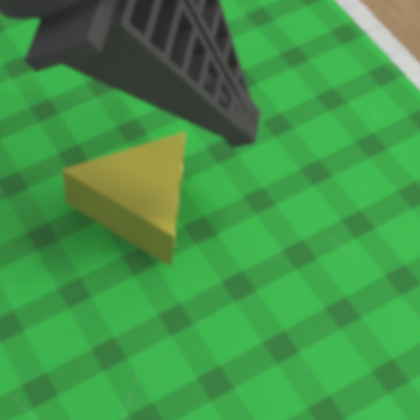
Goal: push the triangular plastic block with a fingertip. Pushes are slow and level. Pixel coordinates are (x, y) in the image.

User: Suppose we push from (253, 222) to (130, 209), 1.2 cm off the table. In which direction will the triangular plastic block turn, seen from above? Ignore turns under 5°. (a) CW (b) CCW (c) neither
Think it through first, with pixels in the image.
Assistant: In the image, it goes mostly left.
The center of mass is at (140, 194).
The push's line passes below the center of mass.
Pushing left, below the center of mass, turns it clockwise.
Answer: a
